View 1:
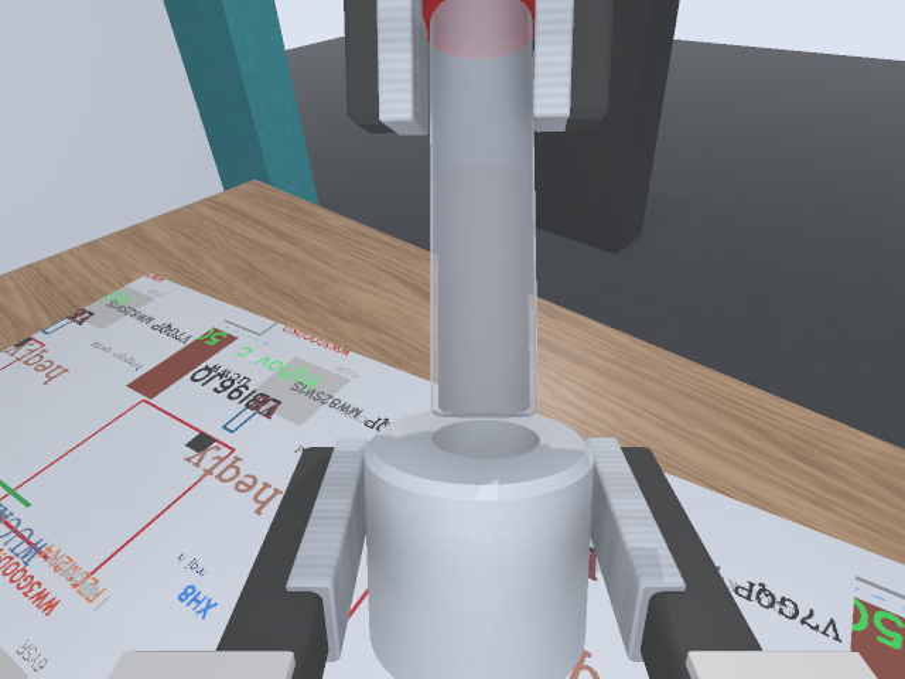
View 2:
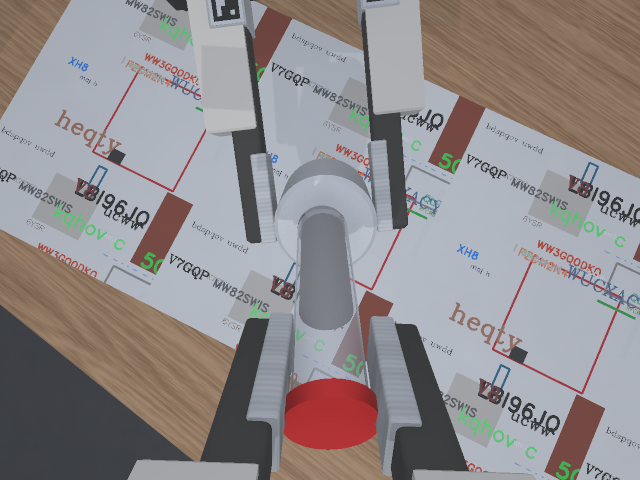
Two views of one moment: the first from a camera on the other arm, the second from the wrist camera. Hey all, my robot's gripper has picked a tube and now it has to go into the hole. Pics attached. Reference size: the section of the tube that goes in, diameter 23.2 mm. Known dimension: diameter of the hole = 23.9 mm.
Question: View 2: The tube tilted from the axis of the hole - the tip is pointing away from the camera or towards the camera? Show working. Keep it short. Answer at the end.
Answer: If it were straight, the tube would be seen about 20° from end-on
It's seen about 35° from end-on
Its tail end leans 35 - 20 = 15° away from the camera, so its tip points towards the camera
Answer: towards
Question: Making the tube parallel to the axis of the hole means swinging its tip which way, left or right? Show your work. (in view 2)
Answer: Tip at (322, 228)
50 mm back along its center line: (326, 308)
If it were straight, that would be at (321, 278)
The difference has a component of 5.6 px right
At about 2.81 px/mm, that's 5.6 / 2.81 = 2.0 mm
Its tail end leans asin(2.0 / 50) = 2° that way, so its tip points left
Answer: right
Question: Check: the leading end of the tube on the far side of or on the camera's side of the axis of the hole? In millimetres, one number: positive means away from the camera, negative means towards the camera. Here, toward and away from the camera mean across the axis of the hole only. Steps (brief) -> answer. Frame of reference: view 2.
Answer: View 2: tip at (322, 228), hole at (322, 229)
View 1: tip at (484, 415), hole at (485, 437)
Let g be the gap along the axis, d the offset away from view 2's camera, and s the offset to the right in view 2
s ≈ 0.2 mm
In view 2 it looks -0.3 mm out along the axis: 0.34 g + 0.94 d = -0.3
In view 1 it looks 4.8 mm out along the axis: 0.94 g + 0.35 d + 0.03 s = 4.8
Solving: g = 6.0 mm, d = -2.5 mm
Answer: -2.5
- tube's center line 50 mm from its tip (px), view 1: (482, 189)
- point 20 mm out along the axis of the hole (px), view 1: (486, 349)
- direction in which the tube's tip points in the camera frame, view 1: [0.00, 1.00, -0.08]
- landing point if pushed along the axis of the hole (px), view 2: (322, 224)
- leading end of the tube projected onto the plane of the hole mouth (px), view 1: (483, 441)
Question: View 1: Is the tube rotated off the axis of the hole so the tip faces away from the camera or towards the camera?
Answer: towards
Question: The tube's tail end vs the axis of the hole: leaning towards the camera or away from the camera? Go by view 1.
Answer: away
